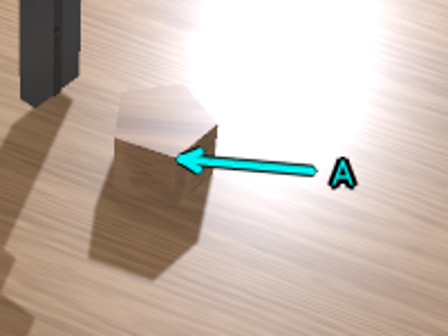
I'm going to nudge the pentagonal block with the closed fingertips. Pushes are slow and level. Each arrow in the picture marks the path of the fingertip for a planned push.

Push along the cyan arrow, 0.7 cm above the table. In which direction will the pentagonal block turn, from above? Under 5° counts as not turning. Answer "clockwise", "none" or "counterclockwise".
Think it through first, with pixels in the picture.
The push goes from (312, 170) to (181, 159).
In the picture, it goes mostly left.
The center of mass is at (160, 144). Projected to the push's height, it's at (159, 157).
The push's line passes through the center of mass.
Pushing left, through the center of mass, slides it with almost no turn.
Answer: none
